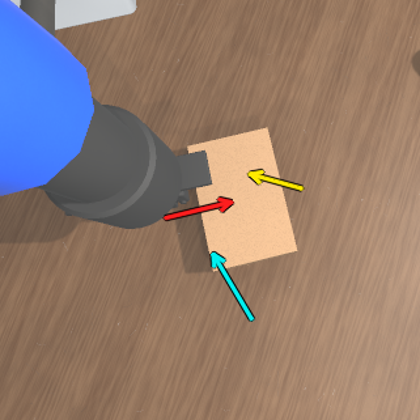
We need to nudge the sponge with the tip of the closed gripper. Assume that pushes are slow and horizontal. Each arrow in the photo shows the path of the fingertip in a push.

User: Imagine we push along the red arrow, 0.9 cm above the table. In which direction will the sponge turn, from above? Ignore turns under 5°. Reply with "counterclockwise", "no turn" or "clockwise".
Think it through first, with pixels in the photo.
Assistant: The push goes from (165, 217) to (230, 202).
In the photo, it goes mostly right.
The center of mass is at (243, 200).
The push's line passes through the center of mass.
Pushing right, through the center of mass, slides it with almost no turn.
Answer: no turn
